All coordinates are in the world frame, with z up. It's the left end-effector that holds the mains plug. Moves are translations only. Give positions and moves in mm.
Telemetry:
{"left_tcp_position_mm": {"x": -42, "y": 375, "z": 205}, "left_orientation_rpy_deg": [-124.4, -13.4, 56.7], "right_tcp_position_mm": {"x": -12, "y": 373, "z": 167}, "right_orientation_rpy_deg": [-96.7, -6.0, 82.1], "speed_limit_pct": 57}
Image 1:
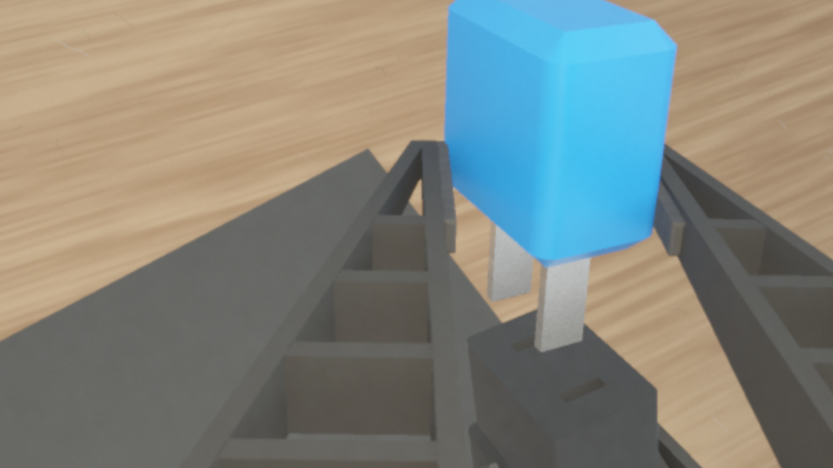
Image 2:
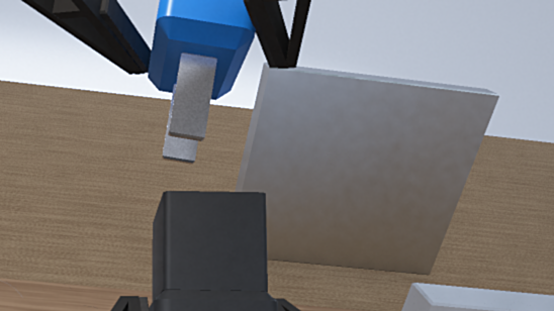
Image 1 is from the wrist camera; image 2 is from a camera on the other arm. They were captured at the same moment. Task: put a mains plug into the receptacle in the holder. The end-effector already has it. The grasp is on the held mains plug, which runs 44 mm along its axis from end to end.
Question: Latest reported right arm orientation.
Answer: [-96.7, -6.0, 82.1]

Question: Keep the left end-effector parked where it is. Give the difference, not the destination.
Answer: {"x": 0, "y": 0, "z": 0}
